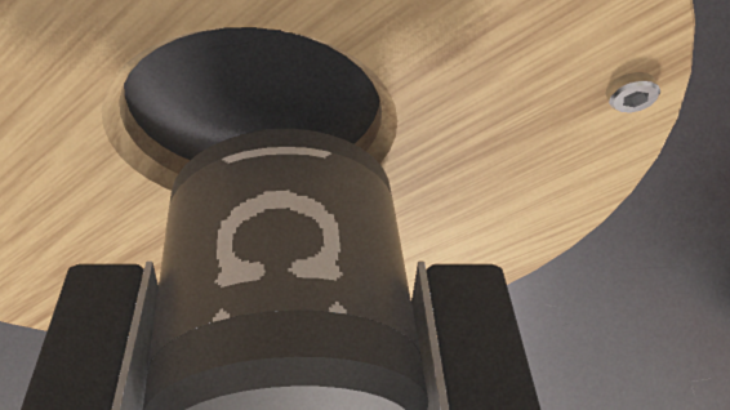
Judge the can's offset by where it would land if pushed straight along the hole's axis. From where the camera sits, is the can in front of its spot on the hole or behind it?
behind
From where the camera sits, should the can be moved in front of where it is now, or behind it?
in front
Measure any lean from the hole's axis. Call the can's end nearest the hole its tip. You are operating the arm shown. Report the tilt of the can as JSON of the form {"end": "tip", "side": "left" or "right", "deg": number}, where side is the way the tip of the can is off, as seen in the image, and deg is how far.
{"end": "tip", "side": "left", "deg": 2}
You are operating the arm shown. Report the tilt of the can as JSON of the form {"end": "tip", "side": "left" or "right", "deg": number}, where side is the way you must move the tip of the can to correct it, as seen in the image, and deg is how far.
{"end": "tip", "side": "right", "deg": 2}
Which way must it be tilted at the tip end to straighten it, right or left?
right
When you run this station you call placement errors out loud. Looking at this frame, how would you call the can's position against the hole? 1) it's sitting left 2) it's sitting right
2
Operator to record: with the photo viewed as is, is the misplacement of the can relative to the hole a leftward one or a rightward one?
Rightward
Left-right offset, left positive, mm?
-5 mm
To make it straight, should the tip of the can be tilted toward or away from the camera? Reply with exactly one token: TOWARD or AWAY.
TOWARD
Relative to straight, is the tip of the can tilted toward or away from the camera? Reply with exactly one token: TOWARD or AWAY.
AWAY
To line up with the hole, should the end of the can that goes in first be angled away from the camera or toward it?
toward
